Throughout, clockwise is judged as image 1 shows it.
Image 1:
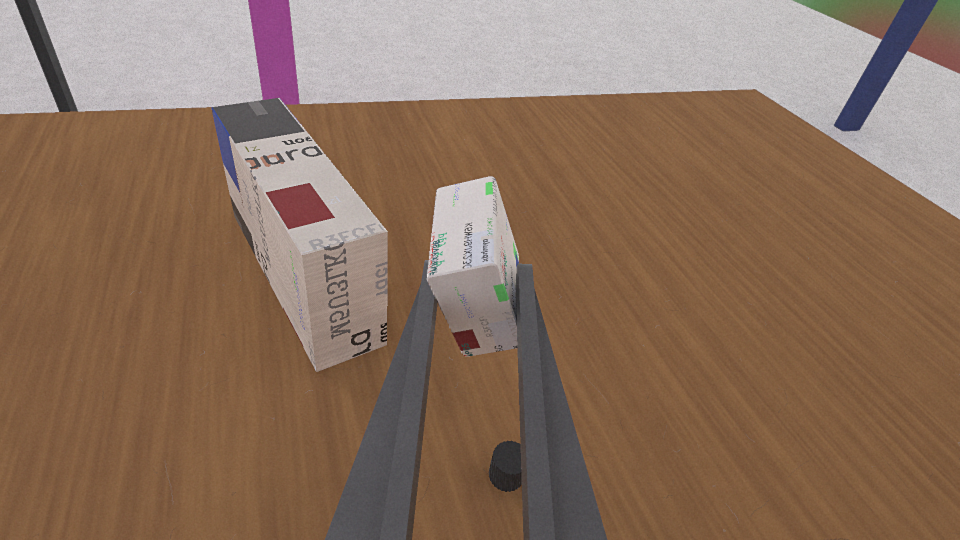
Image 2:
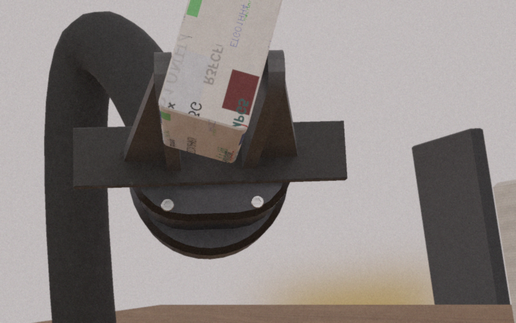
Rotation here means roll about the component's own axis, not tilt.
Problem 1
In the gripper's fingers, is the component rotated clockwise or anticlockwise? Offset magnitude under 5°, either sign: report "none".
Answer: Anticlockwise
